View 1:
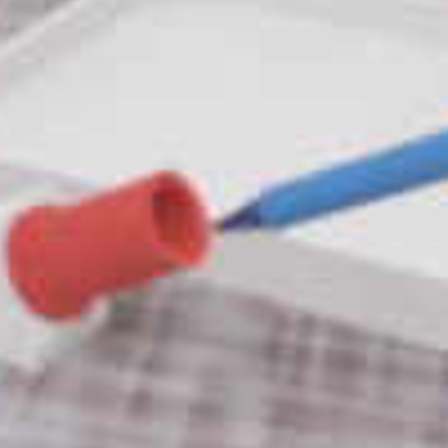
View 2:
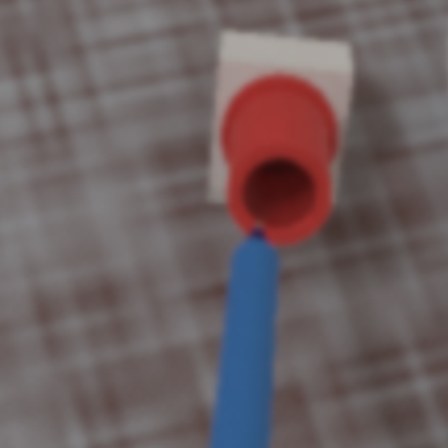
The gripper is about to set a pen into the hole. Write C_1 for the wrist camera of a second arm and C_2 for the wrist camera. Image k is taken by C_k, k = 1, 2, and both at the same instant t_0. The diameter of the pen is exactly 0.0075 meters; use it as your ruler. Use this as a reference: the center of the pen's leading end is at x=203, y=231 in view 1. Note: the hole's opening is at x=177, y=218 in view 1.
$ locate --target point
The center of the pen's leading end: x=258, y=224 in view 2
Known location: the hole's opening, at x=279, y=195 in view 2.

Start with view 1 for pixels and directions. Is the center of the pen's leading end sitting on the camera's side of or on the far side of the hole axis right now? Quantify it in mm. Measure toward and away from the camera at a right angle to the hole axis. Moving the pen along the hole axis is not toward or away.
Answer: 3 mm to the camera's side
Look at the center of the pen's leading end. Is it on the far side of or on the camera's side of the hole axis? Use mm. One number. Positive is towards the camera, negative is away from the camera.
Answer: 3
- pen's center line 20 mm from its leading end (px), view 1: x=303, y=199
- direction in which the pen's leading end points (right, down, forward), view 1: [-0.66, 0.22, 0.72]
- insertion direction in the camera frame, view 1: [-0.66, 0.24, 0.71]
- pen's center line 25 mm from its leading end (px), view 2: x=252, y=293
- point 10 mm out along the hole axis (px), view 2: x=279, y=219
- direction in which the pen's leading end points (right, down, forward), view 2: [0.04, -0.59, 0.81]
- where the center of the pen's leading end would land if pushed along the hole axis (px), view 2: x=258, y=210
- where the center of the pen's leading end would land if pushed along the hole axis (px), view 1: x=175, y=240
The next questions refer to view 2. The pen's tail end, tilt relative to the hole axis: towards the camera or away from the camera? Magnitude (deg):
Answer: 1° away
